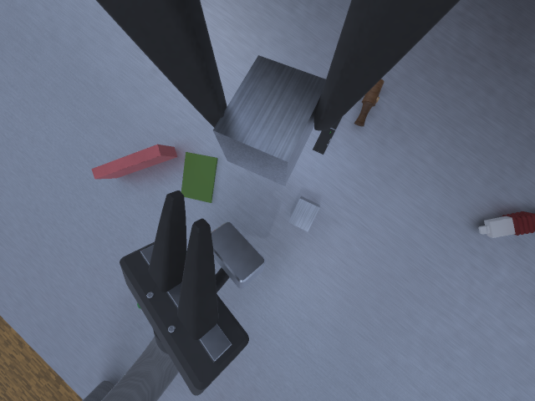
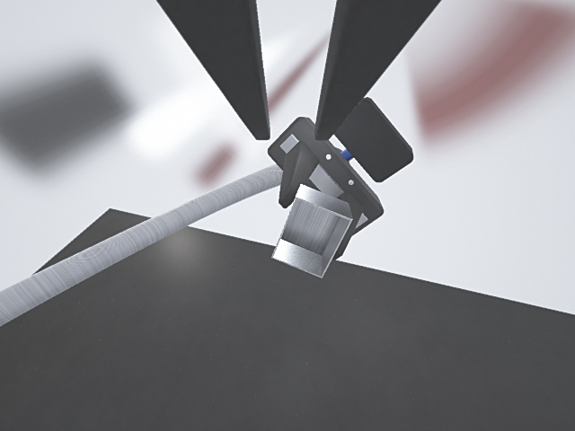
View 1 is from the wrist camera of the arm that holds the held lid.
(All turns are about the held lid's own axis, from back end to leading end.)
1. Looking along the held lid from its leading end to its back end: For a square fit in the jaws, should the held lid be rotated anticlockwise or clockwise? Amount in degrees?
clockwise, 26 deg
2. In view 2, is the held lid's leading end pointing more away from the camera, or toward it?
toward
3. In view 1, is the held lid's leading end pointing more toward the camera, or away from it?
away
